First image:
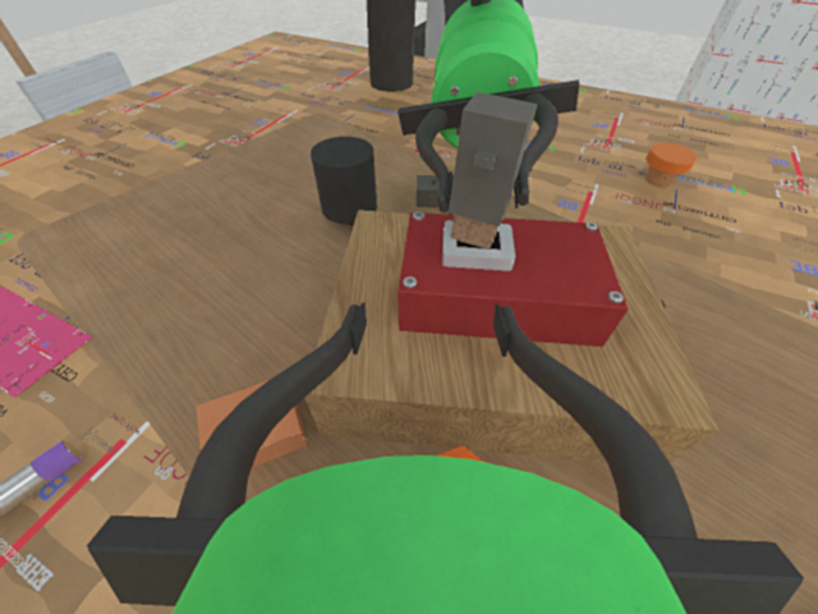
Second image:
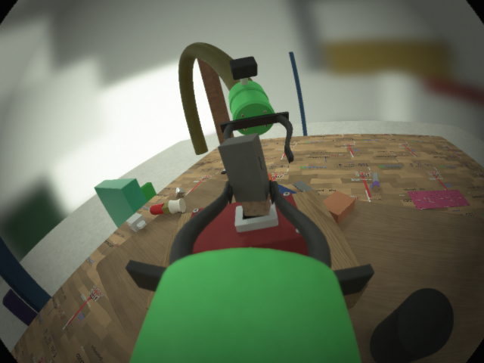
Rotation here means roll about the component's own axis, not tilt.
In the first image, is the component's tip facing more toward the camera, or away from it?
Away
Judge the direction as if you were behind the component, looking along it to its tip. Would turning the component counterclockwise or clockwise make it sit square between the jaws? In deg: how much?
Counterclockwise, 14 deg
